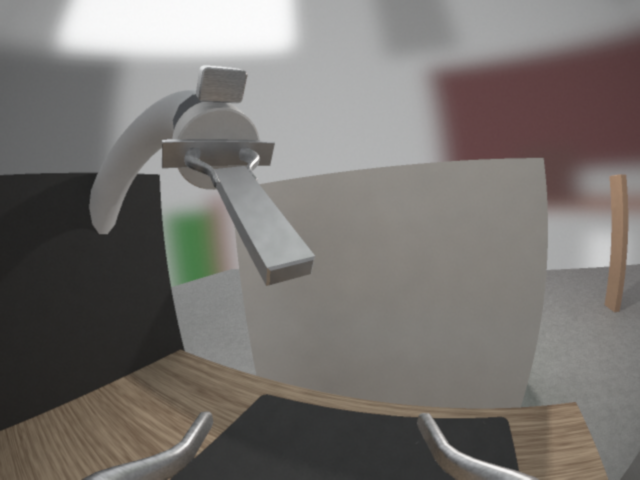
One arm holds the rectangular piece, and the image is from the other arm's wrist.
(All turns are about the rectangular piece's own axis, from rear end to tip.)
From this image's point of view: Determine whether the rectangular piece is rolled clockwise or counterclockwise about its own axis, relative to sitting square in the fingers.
Counterclockwise
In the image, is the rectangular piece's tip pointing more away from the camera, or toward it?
Toward
